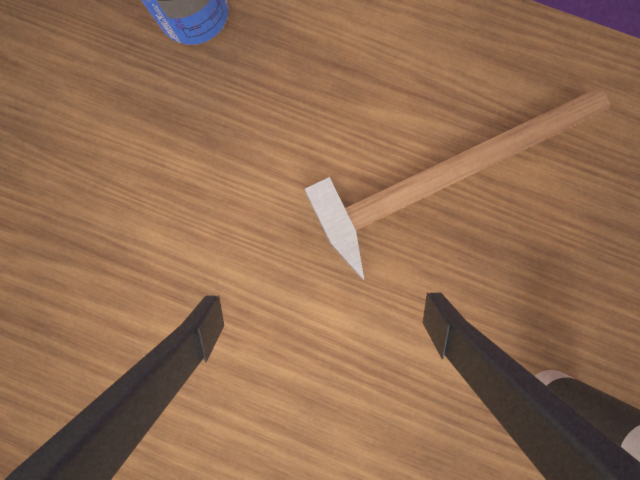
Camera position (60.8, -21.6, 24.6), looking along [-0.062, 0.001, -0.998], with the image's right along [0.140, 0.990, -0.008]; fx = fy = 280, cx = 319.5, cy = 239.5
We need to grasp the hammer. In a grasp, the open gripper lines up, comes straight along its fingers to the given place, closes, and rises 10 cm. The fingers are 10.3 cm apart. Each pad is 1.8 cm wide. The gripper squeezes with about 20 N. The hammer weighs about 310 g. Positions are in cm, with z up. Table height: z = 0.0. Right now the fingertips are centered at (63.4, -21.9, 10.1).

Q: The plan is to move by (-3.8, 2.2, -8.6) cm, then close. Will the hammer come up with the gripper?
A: Yes.

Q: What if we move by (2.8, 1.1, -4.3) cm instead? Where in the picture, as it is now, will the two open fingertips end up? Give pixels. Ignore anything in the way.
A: (266, 339) and (424, 337)

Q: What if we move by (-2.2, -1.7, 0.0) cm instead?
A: (183, 272) and (384, 269)

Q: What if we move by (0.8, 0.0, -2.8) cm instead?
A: (240, 314) and (409, 312)

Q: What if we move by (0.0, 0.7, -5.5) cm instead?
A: (259, 294) and (405, 292)

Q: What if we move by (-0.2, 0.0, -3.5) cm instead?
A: (241, 297) and (403, 294)

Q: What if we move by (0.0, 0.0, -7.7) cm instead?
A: (257, 292) and (388, 290)

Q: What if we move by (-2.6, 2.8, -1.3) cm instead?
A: (273, 253) and (457, 250)

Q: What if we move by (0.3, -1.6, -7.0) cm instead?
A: (233, 300) and (369, 298)
